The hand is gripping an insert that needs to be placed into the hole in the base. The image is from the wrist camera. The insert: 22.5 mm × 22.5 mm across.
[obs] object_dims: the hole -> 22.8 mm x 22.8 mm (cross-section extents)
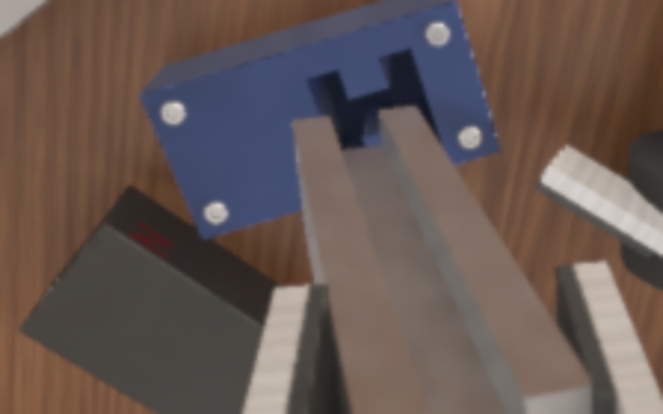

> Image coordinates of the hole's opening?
(375, 113)

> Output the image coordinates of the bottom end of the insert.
(360, 171)

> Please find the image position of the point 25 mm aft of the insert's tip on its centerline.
(378, 221)

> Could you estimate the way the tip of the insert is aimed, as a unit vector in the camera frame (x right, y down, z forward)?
[-0.25, -0.32, 0.91]

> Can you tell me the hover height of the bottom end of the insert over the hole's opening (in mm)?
28.4 mm

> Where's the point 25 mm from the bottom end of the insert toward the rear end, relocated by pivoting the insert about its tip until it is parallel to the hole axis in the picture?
(353, 227)

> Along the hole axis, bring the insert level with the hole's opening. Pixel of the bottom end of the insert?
(366, 122)

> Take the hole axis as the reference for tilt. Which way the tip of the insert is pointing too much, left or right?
It points too much to the left.

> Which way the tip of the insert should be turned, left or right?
It should be turned to the right.

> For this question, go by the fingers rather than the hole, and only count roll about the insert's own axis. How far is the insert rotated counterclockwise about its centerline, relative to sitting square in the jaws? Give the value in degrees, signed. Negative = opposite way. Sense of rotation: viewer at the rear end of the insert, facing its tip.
0

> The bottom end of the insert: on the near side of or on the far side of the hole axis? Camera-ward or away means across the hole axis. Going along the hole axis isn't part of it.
Far side

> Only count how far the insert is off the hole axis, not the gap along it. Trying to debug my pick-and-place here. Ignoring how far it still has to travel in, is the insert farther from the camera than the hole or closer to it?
Farther

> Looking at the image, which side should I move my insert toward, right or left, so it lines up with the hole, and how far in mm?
Right, 1.8 mm

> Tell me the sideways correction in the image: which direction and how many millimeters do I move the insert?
Right, 1.8 mm

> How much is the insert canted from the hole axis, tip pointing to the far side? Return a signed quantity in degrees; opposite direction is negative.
3

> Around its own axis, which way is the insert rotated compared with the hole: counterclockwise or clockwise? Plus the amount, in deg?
Clockwise, 13°

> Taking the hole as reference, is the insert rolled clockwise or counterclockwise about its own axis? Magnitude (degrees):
Clockwise, 13°
